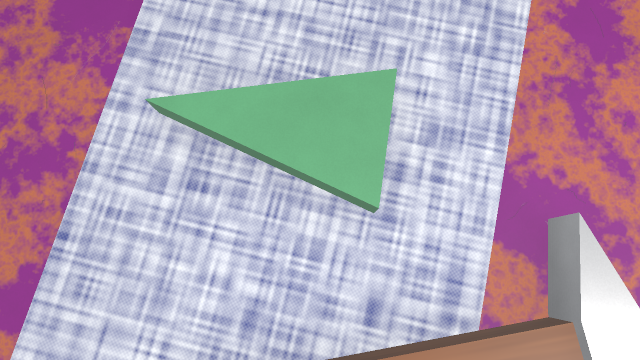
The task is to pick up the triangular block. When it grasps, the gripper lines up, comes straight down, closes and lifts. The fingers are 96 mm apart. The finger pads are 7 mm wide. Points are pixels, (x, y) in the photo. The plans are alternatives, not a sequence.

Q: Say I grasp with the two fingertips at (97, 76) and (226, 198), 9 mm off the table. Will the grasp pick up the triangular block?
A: No.

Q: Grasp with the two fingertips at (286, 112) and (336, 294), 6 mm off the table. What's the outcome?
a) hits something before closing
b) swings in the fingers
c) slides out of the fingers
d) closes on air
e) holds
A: a

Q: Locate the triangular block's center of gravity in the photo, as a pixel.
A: (306, 129)

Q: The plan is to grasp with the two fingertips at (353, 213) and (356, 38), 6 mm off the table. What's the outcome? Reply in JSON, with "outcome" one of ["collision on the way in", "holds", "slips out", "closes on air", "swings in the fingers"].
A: {"outcome": "holds"}

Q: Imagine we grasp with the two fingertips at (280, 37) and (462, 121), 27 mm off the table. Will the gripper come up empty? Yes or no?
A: Yes

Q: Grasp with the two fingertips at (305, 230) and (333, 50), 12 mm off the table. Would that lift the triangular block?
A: Yes

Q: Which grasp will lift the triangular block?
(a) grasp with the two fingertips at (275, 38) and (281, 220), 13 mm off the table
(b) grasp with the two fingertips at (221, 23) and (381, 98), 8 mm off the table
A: (a)
